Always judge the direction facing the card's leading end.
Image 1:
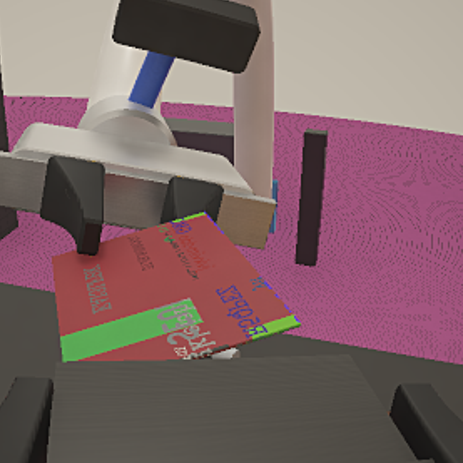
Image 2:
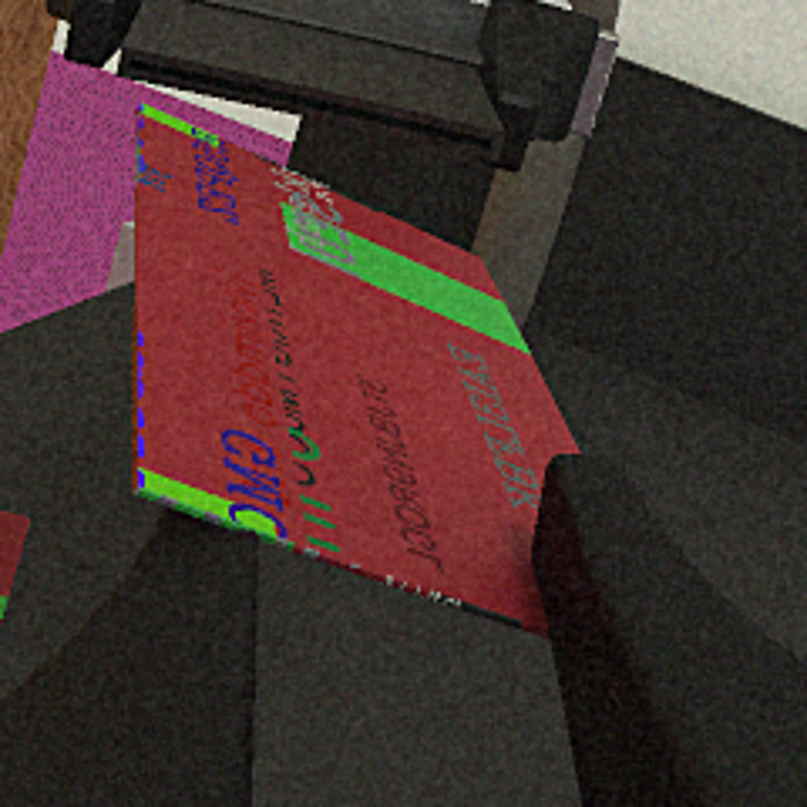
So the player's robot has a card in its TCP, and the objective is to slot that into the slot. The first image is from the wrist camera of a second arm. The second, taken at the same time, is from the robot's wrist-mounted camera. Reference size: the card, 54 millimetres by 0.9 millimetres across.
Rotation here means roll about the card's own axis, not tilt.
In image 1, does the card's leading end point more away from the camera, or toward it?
toward
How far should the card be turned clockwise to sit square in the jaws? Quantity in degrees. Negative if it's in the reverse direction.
+25
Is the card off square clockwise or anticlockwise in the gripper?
anticlockwise
